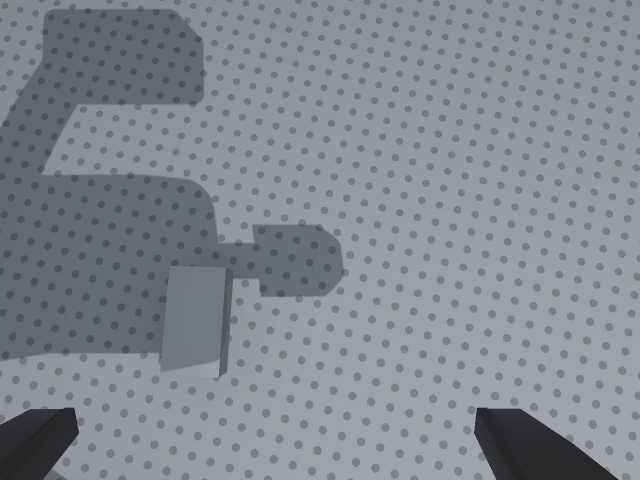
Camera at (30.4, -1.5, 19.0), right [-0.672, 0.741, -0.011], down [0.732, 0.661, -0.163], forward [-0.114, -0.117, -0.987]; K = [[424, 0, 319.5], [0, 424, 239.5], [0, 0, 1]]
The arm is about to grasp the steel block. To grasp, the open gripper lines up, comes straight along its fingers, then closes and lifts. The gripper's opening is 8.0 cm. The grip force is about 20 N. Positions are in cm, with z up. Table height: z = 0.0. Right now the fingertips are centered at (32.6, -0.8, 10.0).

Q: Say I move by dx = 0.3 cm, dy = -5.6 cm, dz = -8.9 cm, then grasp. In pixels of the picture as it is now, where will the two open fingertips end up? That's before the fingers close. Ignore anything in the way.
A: (105, 277) and (293, 276)

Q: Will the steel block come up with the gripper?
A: Yes.

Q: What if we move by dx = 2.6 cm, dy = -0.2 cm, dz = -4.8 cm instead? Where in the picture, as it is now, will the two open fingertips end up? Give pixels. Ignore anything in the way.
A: (102, 441) and (362, 441)

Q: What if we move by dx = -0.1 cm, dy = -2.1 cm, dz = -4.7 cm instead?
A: (119, 332) and (372, 331)
